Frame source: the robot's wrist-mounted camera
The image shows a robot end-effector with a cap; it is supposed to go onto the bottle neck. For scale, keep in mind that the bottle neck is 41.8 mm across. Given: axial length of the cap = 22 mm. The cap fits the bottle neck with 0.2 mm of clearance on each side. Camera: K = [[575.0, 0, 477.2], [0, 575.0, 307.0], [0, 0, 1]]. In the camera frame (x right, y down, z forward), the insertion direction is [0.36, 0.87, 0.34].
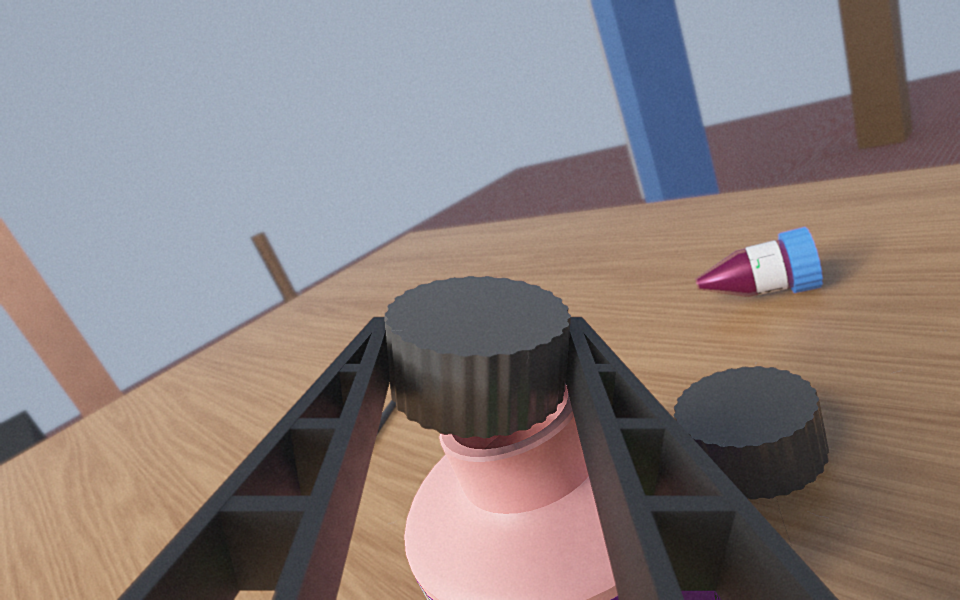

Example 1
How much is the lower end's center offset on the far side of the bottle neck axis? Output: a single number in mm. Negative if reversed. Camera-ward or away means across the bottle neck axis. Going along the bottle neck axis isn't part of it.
1.1
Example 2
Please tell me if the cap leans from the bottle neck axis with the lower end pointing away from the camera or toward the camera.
Away
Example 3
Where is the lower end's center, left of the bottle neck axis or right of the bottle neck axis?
Left
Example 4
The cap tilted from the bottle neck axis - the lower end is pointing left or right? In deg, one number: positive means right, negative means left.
-20
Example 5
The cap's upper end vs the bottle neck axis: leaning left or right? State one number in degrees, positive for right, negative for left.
20
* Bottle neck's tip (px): (508, 408)
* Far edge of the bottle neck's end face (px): (494, 378)
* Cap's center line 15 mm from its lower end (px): (477, 334)
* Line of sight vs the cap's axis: 57 degrees
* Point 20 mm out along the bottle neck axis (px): (482, 346)
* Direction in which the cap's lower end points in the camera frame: [0.00, 0.91, 0.42]
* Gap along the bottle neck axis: 10.1 mm
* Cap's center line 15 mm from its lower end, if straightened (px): (457, 336)
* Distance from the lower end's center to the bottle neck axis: 5.3 mm
